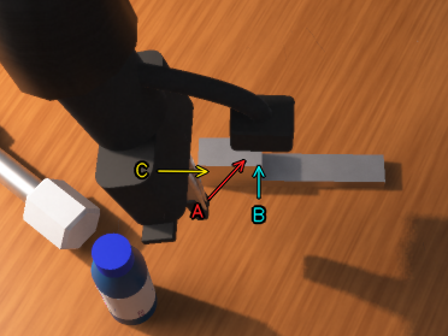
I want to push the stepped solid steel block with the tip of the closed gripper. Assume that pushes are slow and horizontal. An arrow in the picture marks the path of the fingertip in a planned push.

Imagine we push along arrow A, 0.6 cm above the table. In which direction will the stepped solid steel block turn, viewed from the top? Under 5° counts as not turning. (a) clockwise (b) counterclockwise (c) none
a
